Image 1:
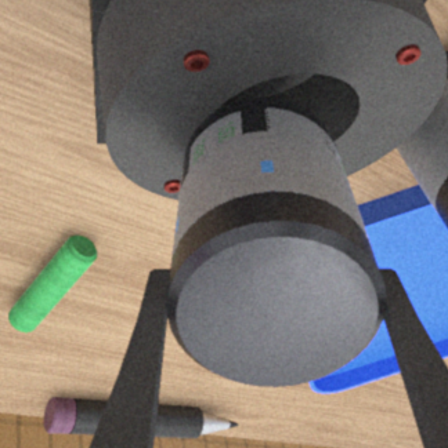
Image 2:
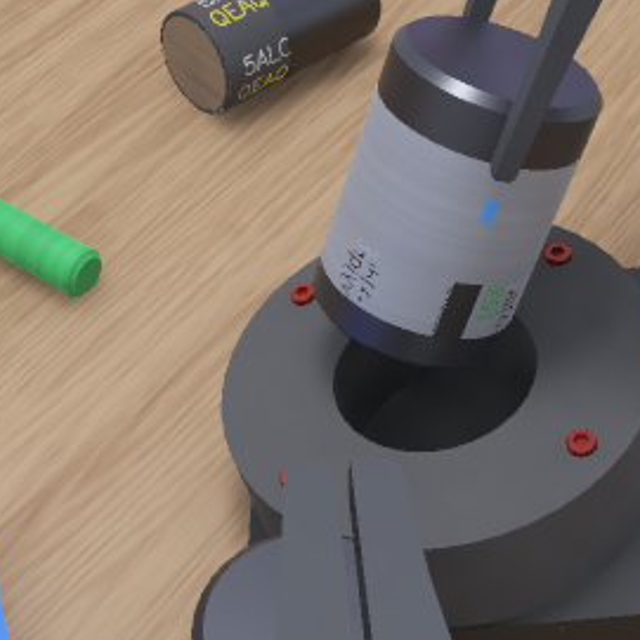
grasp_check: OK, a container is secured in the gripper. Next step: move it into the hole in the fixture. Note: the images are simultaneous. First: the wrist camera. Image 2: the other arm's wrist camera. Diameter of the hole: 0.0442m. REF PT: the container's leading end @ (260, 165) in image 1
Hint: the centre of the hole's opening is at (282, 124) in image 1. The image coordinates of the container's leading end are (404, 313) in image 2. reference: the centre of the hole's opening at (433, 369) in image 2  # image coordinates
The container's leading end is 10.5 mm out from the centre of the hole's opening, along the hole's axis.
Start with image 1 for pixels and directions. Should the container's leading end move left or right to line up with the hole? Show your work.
Leading end at (260, 165), hole at (282, 124)
Gap along the axis ≈ 10.5 mm
Pushed straight in, it lands at (252, 134)
Its miss has a component of 31.0 px left
Scale that way ≈ 3.56 px/mm
Offset = 31.0 / 3.56 = 8.7 mm
Answer: Right
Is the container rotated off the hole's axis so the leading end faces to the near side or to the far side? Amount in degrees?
33 deg to the far side
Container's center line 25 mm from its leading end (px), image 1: (265, 215)
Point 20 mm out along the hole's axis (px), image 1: (298, 186)
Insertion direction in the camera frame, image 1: [-0.17, -0.88, 0.44]
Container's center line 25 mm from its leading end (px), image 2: (441, 215)
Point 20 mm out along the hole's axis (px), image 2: (414, 307)
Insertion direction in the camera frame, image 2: [0.29, 0.68, 0.67]
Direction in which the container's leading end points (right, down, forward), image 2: [-0.24, 0.81, 0.53]
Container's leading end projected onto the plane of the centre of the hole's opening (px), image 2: (414, 345)
